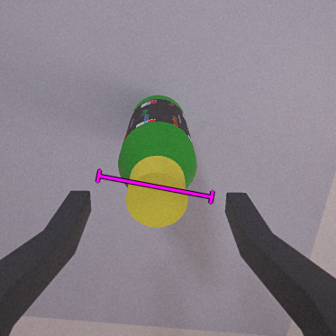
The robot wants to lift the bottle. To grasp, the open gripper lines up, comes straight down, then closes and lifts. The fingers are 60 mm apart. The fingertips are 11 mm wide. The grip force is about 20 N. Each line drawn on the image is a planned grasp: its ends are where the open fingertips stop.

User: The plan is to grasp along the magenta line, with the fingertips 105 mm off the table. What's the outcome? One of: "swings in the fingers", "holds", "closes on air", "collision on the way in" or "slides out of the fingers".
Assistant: holds
